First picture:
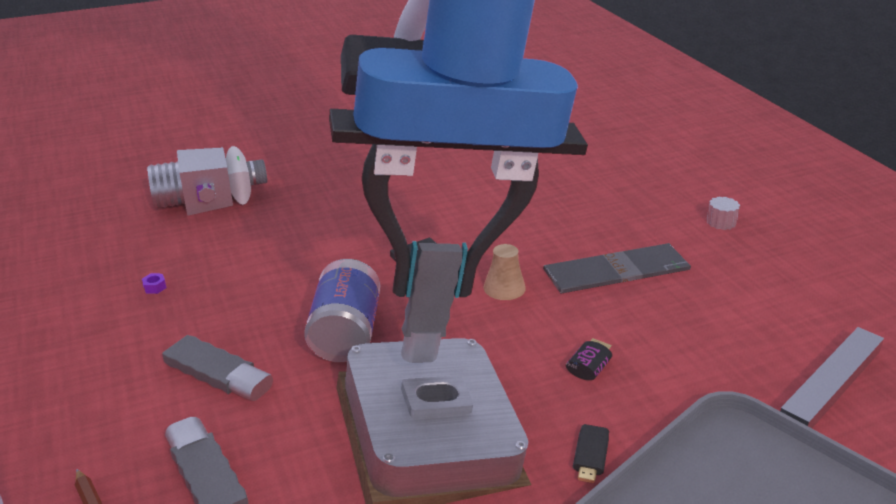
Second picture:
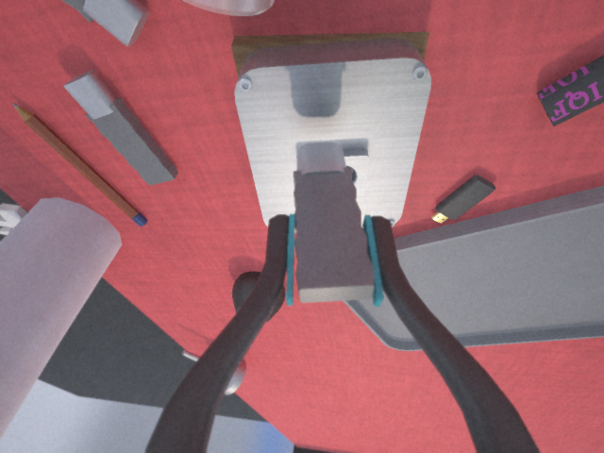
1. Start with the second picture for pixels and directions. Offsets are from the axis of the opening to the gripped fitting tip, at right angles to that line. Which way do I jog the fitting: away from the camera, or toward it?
away

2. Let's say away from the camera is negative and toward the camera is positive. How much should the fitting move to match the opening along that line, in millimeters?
-19.7 mm

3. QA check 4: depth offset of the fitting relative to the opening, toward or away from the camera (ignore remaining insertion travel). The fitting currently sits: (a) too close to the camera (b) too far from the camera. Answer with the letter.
a

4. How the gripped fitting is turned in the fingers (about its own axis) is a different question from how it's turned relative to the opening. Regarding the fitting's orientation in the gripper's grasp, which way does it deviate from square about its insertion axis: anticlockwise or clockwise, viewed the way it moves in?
Anticlockwise

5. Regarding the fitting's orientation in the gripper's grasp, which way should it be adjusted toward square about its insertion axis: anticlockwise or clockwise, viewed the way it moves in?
Clockwise

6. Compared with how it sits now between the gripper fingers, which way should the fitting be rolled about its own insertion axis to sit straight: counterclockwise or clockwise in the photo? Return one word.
clockwise

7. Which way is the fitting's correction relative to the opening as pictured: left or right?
Right

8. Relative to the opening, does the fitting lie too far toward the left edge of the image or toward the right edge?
It lies too far toward the left edge.

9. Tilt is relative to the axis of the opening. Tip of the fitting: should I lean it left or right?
Right.

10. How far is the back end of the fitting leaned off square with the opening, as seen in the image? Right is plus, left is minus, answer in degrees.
3°
